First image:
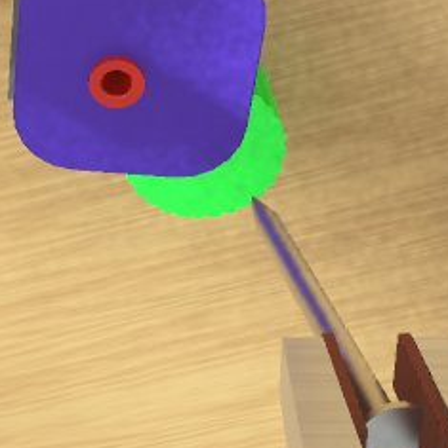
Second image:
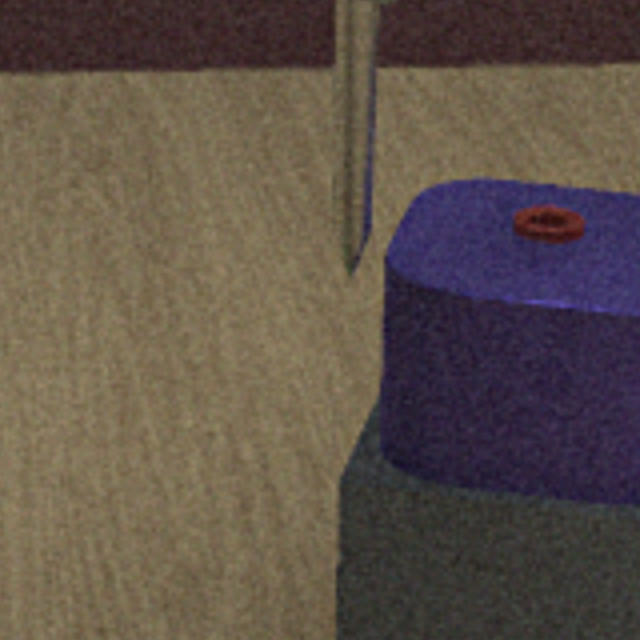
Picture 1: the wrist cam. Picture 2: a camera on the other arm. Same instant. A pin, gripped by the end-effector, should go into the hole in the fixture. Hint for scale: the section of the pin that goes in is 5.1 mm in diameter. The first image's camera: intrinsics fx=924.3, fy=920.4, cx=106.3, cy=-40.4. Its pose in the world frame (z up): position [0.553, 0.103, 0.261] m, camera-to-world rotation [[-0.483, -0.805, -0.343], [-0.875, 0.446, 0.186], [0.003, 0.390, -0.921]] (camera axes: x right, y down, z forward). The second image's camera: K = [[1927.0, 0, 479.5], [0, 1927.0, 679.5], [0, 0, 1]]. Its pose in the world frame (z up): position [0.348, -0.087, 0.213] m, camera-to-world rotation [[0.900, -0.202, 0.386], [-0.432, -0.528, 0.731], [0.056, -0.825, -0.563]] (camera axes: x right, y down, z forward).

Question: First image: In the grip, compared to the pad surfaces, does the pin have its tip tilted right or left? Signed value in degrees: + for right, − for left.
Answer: -11

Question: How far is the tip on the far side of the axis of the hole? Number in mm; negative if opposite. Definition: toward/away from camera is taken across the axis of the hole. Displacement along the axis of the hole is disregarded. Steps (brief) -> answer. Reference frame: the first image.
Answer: The first image: tip at (252,197), hole at (116,84)
The second image: tip at (350,276), hole at (549,219)
Let g be the gap along the axis, d the offset away from the first image's camera, and s the offset to the right in the first image
s ≈ 22.2 mm
In the first image it looks 22.5 mm out along the axis: 0.51 g + 0.85 d - 0.11 s = 22.5
In the second image it looks -9.1 mm out along the axis: 0.94 g - 0.05 d - 0.35 s = -9.1
Solving: g = 0.1 mm, d = 29.3 mm
So: 29.3
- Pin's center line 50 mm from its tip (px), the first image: (370,402)
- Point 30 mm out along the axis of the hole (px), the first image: (119,184)
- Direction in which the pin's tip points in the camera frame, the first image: [-0.20, -0.36, 0.91]
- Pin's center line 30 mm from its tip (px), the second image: (356,63)
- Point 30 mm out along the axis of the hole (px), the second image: (566,2)
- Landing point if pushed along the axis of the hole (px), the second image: (350,278)
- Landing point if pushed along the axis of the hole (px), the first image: (252,196)
